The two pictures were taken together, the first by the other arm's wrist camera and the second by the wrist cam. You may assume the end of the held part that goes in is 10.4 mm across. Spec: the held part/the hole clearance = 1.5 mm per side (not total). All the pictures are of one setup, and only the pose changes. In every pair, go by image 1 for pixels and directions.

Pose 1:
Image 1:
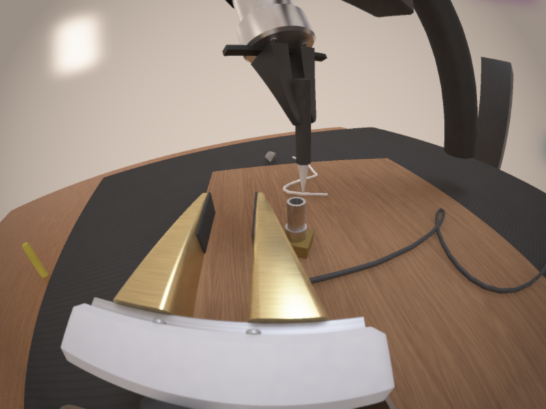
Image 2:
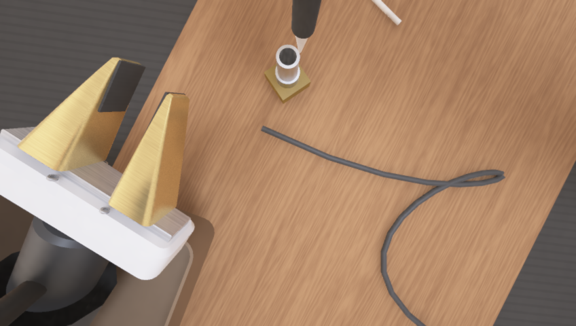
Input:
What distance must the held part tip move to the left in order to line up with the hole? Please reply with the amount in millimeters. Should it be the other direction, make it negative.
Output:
6

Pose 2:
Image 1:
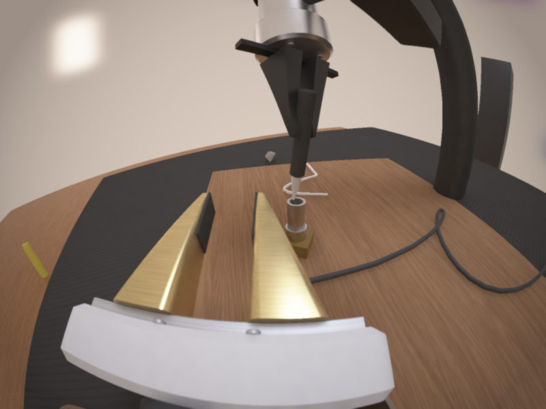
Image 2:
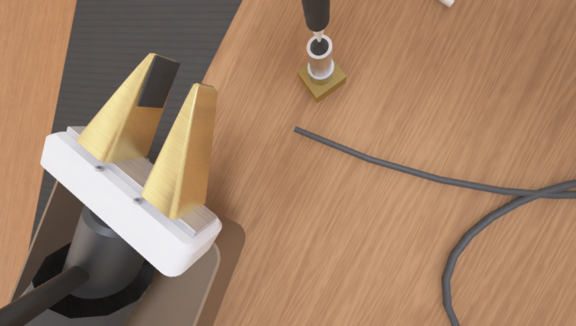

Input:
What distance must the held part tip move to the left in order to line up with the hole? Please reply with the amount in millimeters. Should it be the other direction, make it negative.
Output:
-3
